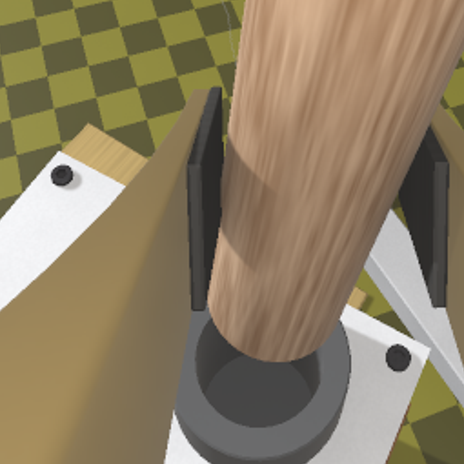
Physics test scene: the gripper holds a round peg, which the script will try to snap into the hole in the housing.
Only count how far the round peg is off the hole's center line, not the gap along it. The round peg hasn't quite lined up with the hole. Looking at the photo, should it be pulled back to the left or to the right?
It should be pulled back to the left.
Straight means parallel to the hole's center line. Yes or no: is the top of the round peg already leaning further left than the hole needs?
no
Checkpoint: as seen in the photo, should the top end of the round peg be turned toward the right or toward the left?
left
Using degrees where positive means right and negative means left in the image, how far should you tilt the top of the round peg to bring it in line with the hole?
-5°
